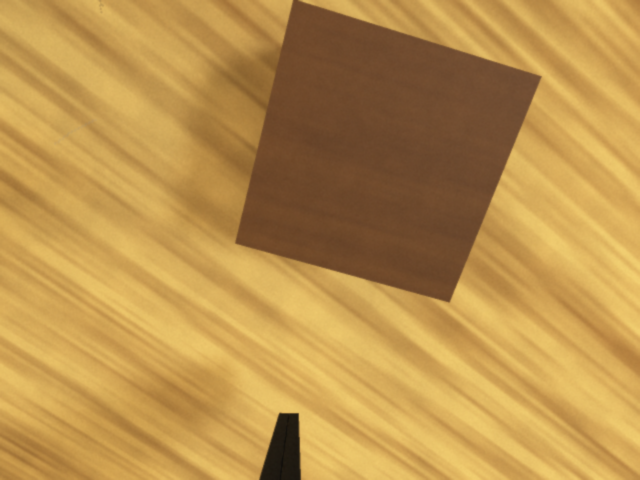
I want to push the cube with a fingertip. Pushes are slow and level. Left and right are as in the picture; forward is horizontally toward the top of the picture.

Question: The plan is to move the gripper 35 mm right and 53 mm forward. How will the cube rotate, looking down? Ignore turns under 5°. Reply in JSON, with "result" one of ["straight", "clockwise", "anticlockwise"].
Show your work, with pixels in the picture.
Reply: The push goes from [290, 429] to [434, 244].
In the picture, it goes mostly up.
The center of mass is at [368, 153]. Projected to the push's height, it's at [374, 159].
The push's line passes right of the center of mass.
Pushing up, right of the center of mass, turns it counterclockwise.
Answer: {"result": "anticlockwise"}
